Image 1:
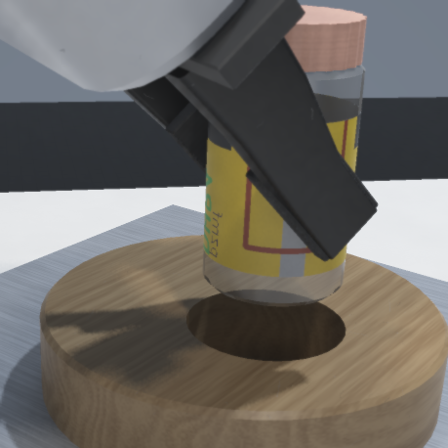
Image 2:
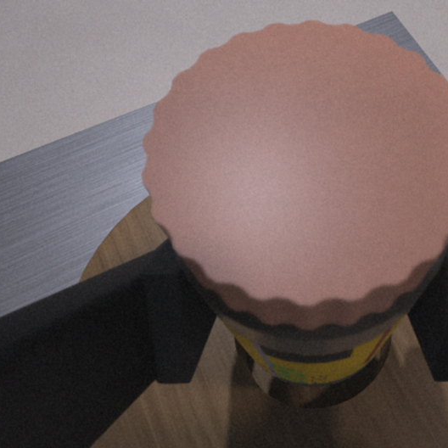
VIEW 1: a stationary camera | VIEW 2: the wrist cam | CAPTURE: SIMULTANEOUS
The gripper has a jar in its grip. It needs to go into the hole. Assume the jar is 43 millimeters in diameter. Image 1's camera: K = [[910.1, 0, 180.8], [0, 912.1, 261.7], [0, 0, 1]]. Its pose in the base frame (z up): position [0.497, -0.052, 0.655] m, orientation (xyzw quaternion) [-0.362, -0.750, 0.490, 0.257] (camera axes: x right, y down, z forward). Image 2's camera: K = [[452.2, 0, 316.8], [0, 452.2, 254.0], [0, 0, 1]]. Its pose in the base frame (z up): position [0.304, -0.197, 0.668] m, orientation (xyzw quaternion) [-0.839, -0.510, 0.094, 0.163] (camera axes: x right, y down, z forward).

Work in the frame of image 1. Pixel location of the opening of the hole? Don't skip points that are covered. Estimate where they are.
(265, 322)
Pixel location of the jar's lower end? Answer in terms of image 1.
(272, 279)
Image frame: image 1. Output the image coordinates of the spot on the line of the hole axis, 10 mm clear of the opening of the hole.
(267, 293)
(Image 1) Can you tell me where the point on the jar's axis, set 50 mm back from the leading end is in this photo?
(283, 118)
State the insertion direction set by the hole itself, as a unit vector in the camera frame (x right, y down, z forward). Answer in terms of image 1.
[-0.03, 0.92, 0.39]
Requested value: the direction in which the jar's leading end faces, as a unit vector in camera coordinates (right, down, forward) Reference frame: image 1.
[-0.03, 0.92, 0.38]
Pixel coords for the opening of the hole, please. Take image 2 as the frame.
(313, 325)
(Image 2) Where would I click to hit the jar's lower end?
(312, 309)
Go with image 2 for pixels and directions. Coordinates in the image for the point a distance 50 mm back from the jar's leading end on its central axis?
(311, 238)
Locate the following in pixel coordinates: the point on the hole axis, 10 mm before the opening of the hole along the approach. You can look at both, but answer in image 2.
(313, 317)
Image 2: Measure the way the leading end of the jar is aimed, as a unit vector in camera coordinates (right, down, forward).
[0.00, 0.37, 0.93]
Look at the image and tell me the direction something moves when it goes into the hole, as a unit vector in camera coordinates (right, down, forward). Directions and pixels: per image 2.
[-0.01, 0.37, 0.93]
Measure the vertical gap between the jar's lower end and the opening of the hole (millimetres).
14.5 mm
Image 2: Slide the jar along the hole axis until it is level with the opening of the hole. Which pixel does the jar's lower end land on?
(312, 321)
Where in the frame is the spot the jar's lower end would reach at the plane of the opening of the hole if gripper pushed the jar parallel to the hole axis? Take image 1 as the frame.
(268, 321)
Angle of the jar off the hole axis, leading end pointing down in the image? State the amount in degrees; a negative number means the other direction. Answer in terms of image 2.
0.0
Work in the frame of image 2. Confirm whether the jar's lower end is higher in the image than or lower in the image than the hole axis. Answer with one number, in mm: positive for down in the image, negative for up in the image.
-1.2
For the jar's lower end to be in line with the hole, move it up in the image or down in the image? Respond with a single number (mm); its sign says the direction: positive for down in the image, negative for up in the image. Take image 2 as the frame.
1.2
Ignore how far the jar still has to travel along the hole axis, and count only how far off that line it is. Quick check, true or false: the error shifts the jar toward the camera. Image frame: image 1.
False
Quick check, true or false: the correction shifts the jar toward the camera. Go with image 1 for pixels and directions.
True
